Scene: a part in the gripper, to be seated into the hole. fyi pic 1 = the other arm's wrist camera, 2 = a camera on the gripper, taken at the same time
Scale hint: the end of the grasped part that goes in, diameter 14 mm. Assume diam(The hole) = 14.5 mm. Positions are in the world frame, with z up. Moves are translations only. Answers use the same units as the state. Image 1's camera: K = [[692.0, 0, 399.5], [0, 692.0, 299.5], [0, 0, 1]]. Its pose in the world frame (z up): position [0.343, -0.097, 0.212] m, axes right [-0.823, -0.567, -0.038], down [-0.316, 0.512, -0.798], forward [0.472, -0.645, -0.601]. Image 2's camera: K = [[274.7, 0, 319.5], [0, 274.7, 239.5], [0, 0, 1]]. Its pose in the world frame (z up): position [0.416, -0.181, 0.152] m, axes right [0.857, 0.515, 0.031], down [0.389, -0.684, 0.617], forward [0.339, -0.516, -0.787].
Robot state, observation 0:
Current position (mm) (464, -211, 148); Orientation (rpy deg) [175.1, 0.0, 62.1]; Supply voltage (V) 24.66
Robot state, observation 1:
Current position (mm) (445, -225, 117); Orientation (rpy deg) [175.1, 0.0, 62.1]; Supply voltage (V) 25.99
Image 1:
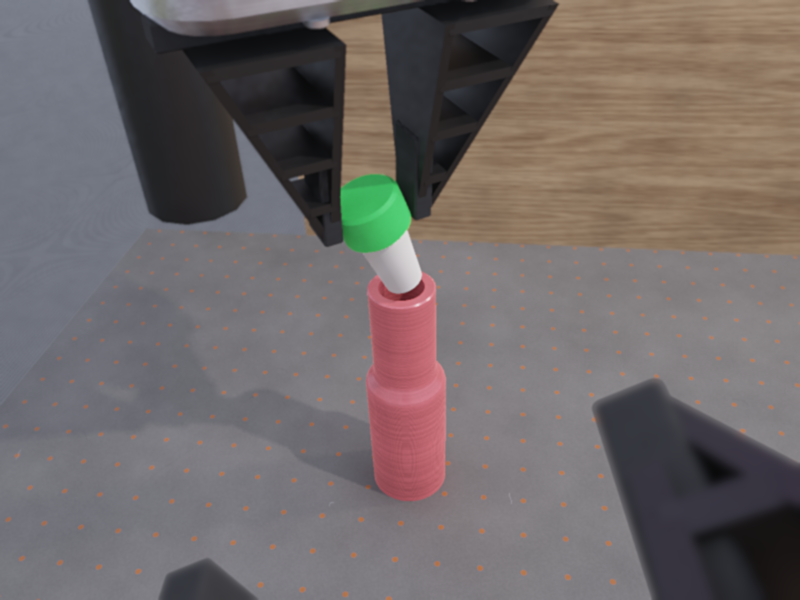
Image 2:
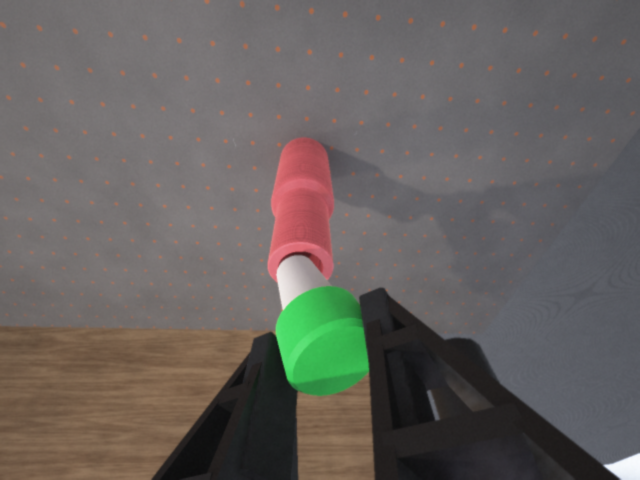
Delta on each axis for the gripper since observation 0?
(-19, -14, -31)
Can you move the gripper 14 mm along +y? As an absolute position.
(445, -211, 117)
